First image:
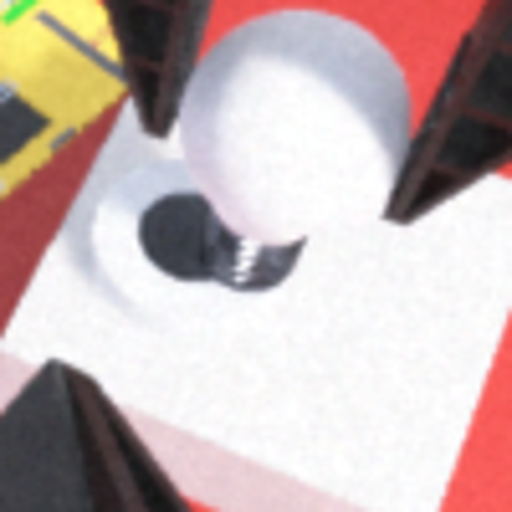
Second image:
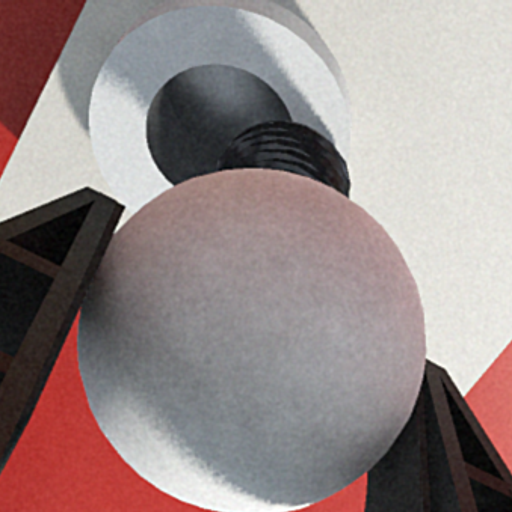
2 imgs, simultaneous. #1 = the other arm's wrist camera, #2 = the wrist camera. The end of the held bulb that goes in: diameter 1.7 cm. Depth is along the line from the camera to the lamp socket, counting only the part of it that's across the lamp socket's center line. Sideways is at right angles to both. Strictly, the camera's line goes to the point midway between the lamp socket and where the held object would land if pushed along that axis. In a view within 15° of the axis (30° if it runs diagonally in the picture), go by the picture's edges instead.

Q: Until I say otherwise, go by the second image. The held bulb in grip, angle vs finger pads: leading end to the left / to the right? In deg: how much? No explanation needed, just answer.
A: 0°
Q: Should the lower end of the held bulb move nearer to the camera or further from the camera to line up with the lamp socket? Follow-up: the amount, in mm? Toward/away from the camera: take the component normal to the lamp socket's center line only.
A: 2.7 mm nearer
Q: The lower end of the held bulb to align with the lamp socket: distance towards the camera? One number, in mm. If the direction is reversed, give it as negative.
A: 2.7
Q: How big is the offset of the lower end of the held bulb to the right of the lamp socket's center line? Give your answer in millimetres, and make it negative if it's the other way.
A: 8.8
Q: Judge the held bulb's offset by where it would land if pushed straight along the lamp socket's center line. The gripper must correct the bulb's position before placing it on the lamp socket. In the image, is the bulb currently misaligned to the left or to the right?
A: To the right
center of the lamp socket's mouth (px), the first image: [191, 237]
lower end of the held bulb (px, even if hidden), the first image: [245, 253]
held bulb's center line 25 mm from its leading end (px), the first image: [276, 169]
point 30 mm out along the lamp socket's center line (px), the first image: [224, 133]
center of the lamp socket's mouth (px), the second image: [220, 137]
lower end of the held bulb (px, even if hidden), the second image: [283, 180]
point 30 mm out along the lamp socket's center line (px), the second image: [184, 250]
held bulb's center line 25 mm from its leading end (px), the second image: [265, 279]
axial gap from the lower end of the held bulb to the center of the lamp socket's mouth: 1.7 mm
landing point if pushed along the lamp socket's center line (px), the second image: [284, 175]
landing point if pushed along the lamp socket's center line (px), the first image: [243, 258]
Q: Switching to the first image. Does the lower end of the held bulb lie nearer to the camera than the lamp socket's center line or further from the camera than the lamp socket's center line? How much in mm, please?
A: 1.0 mm nearer
